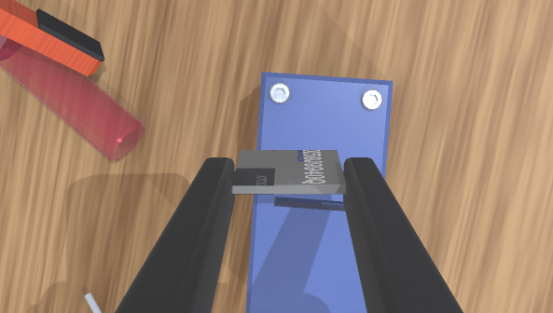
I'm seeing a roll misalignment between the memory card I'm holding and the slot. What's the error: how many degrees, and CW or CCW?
4° CCW
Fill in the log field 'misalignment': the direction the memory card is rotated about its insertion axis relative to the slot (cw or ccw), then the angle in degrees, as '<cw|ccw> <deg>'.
ccw 4
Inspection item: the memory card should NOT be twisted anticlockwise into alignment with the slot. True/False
True
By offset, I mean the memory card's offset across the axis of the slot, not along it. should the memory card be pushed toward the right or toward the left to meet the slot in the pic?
toward the right
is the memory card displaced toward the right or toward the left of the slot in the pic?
toward the left
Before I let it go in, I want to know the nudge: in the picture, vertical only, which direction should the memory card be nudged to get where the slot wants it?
Down
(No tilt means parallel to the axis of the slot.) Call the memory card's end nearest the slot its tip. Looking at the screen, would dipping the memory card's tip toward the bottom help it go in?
Yes
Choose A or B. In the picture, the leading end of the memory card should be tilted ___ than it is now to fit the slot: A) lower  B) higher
A
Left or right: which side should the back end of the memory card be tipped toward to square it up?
Left
